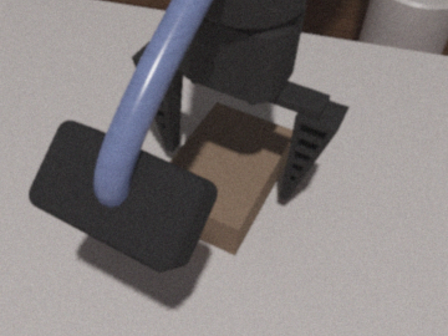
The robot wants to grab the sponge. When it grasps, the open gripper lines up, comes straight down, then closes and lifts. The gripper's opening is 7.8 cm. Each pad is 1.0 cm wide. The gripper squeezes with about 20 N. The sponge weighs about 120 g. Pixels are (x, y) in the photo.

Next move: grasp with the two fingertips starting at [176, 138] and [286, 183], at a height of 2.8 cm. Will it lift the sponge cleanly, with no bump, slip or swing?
No.
